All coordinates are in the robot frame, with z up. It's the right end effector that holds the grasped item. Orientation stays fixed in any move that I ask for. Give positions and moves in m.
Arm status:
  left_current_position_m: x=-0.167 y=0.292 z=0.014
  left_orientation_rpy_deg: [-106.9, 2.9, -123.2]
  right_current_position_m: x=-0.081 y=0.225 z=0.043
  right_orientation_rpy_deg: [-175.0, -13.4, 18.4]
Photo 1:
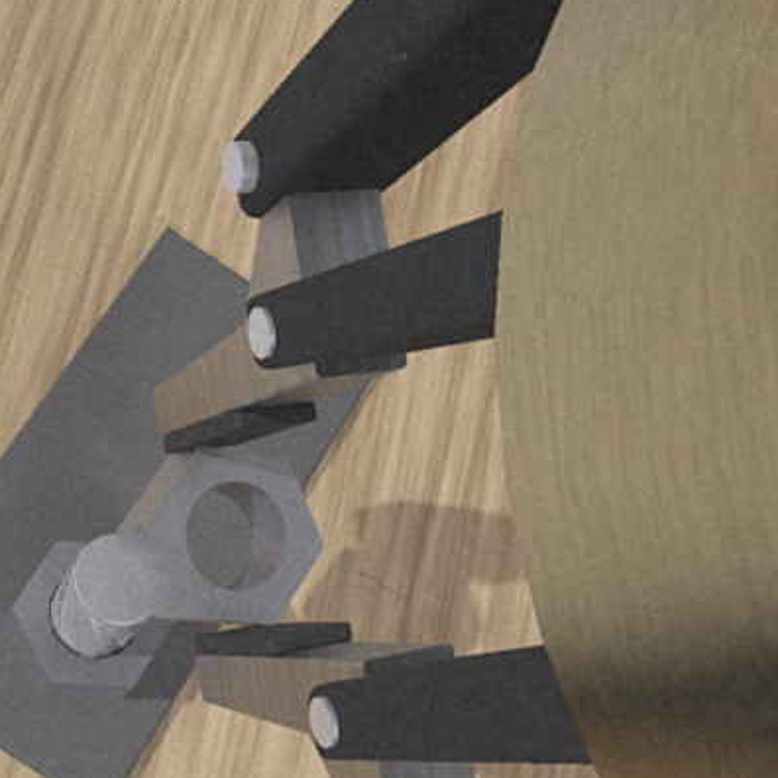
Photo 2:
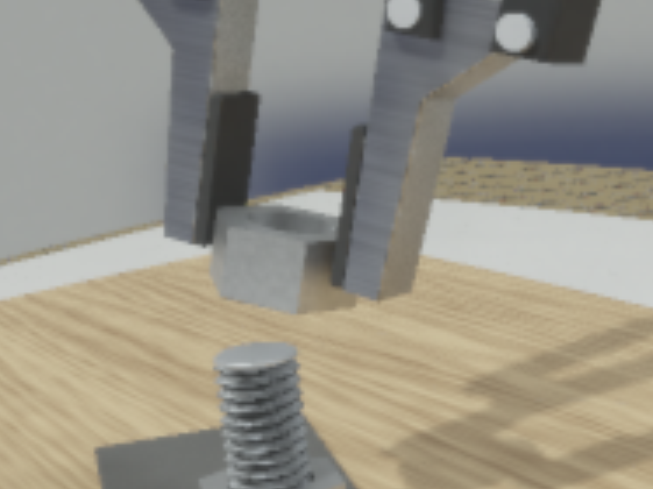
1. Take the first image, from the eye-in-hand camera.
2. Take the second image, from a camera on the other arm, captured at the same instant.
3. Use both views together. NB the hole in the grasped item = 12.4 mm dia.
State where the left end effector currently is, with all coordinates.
x=-0.167 y=0.292 z=0.014
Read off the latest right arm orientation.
[-175.0, -13.4, 18.4]
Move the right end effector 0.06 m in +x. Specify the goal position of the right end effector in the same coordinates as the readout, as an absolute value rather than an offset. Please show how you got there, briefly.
Now at x=-0.081 y=0.225 z=0.043
Move by x=0.060 y=0.000 z=0.000
x: -0.081 + 0.060 = -0.021
y: 0.225 + 0.000 = 0.225
z: 0.043 + 0.000 = 0.043
=> x=-0.021 y=0.225 z=0.043
